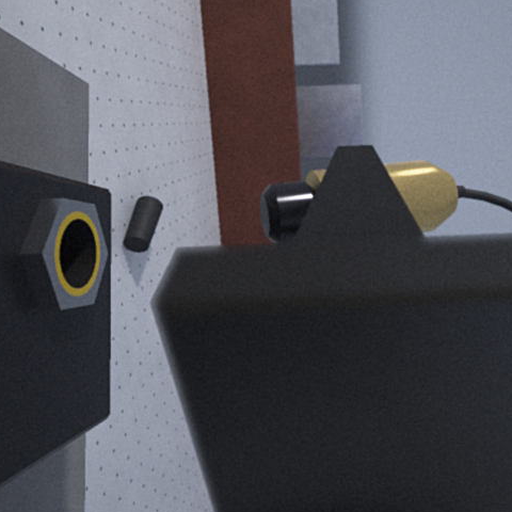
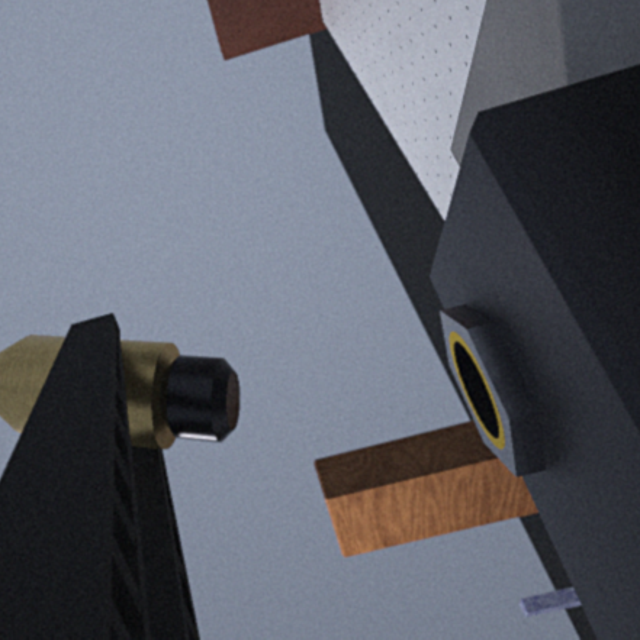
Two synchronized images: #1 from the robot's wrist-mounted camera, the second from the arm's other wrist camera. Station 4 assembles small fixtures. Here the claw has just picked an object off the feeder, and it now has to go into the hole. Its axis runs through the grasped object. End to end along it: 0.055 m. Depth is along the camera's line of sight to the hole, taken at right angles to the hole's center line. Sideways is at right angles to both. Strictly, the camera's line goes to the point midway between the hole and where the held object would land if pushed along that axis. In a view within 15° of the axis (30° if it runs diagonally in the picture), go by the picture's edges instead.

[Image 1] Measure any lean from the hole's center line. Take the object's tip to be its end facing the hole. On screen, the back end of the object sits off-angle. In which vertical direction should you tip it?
Down
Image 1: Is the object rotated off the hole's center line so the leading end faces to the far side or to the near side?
Near side
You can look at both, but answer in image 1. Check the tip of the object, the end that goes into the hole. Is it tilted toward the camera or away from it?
Toward the camera
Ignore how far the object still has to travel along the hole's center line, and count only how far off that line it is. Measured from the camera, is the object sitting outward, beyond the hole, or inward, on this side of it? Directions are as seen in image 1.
Outward
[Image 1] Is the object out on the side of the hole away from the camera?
Yes
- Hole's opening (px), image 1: (79, 253)
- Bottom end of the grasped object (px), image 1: (264, 215)
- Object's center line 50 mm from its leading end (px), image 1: (430, 195)
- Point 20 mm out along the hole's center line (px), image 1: (161, 249)
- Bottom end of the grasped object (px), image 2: (233, 400)
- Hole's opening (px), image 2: (475, 388)
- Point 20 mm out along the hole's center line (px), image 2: (366, 416)
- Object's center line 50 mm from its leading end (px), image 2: (21, 382)
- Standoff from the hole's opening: 43.4 mm
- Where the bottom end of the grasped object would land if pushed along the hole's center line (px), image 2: (445, 344)
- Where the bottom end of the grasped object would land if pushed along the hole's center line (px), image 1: (100, 222)
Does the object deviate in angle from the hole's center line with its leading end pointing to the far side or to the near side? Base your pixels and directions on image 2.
Near side
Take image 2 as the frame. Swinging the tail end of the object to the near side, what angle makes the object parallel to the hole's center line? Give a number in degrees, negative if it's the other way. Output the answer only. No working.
+10
